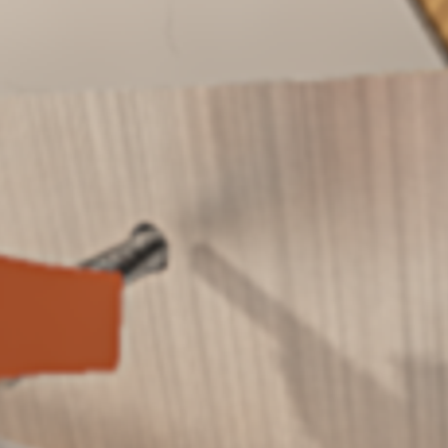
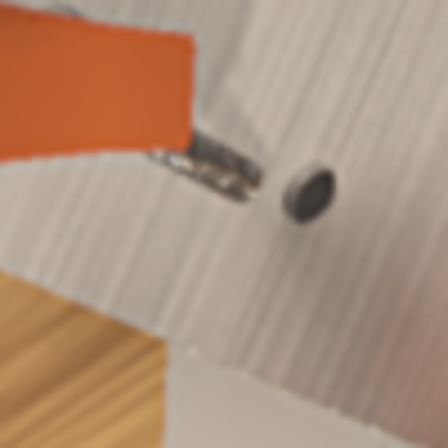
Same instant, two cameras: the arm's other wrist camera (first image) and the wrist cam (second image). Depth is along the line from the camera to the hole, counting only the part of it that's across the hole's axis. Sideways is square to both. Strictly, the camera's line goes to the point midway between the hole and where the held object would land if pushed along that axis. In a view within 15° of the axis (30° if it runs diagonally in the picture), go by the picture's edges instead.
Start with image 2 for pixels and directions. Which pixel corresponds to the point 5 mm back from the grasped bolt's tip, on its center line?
[206, 161]

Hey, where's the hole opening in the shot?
[309, 192]

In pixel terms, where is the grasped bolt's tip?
[247, 185]

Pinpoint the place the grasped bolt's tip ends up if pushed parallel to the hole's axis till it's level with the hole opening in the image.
[269, 199]

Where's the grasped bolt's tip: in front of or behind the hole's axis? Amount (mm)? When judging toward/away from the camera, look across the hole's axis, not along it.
3.6 mm behind

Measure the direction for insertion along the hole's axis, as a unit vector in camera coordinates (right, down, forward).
[0.70, 0.36, 0.62]

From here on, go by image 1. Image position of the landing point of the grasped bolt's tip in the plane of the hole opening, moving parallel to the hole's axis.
[176, 238]

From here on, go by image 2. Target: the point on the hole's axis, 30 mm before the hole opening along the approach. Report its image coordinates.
[52, 28]

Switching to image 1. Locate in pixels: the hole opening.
[149, 248]

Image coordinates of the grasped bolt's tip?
[155, 248]

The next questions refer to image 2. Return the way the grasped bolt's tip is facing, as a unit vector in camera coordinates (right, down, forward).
[0.74, 0.37, 0.56]

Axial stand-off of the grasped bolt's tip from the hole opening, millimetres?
3.1 mm

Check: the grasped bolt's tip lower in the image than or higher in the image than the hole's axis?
Lower
